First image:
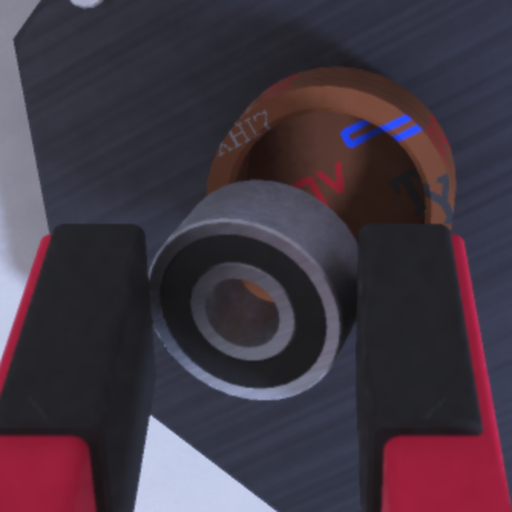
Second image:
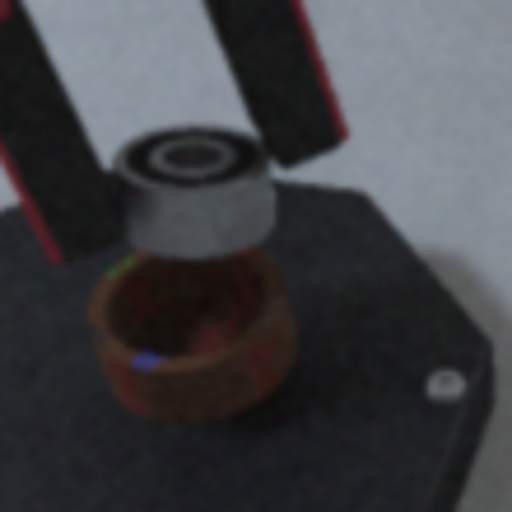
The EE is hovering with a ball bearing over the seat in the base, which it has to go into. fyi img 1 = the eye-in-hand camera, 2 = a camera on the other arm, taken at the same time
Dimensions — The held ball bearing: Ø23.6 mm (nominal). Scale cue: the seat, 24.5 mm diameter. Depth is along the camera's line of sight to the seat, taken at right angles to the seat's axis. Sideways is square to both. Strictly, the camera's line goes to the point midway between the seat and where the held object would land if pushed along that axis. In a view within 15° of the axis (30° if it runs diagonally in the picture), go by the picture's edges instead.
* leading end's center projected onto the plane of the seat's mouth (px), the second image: (211, 271)
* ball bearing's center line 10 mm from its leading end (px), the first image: (243, 311)
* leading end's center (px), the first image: (271, 269)
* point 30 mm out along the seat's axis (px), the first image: (292, 296)
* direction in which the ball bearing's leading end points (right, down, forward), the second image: [-0.04, 0.78, 0.63]
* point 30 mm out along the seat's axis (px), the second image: (141, 140)
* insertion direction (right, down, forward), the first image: [0.13, -0.30, 0.94]
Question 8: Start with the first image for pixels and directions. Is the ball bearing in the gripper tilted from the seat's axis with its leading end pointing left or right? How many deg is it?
right, 6°
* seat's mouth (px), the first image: (328, 207)
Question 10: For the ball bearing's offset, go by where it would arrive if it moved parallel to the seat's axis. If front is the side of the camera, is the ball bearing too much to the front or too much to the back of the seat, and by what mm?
Too much to the back, 6.4 mm.
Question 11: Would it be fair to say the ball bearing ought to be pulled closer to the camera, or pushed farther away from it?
pulled
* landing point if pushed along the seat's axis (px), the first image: (285, 241)
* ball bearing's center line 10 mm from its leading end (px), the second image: (192, 159)
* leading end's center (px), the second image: (198, 219)
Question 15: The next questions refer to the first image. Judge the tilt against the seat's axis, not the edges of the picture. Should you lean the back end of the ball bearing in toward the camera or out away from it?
toward
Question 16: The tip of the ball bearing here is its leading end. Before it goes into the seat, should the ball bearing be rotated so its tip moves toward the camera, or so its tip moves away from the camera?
It should be rotated so its tip moves away from the camera.
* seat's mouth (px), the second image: (186, 299)
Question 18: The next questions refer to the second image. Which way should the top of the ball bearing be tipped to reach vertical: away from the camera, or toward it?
toward
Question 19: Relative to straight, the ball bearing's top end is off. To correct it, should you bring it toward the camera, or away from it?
toward
